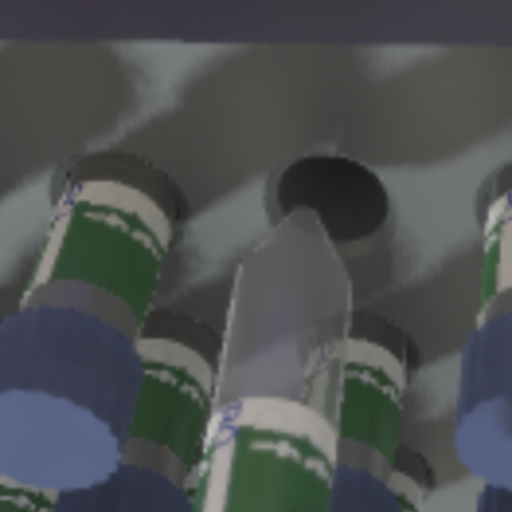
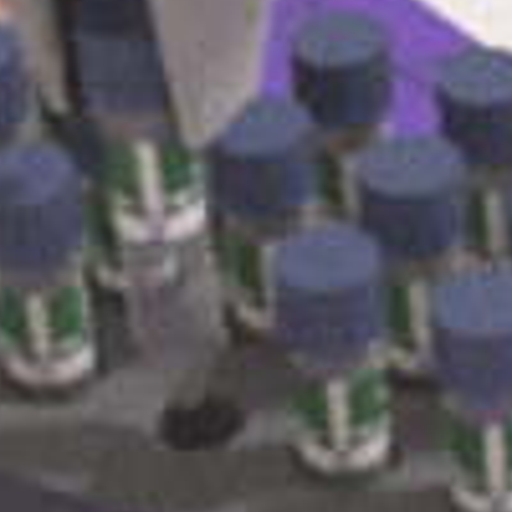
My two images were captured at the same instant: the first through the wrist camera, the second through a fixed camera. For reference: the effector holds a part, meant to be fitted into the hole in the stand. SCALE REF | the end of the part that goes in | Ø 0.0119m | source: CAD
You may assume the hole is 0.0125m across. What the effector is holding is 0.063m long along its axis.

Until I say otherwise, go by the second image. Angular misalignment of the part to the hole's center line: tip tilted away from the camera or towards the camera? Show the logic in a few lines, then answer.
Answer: If it were straight, the part would be seen about 51° from end-on
It's seen about 54° from end-on
Its tail end leans 54 - 51 = 3° away from the camera, so its tip points towards the camera
=> towards
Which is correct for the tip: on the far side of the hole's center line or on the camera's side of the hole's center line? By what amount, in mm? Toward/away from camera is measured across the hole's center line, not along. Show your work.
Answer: The second image: tip at [187, 400], hole at [197, 416]
The first image: tip at [304, 216], hole at [331, 207]
Let g be the gap along the axis, d the offset away from the second image's camera, and s the offset to the right in the second image
s ≈ -1.0 mm
In the second image it looks 2.3 mm out along the axis: 0.78 g + 0.63 d = 2.3
In the first image it looks -2.6 mm across the axis (right is positive): 0.78 d - 0.63 s = -2.6
Solving: g = 6.3 mm, d = -4.1 mm
=> camera's side, 4.1 mm
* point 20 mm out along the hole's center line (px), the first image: [307, 333]
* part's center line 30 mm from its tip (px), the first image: [273, 432]
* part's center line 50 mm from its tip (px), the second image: [142, 94]
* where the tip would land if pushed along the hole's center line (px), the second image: [192, 435]
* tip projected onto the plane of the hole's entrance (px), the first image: [312, 178]
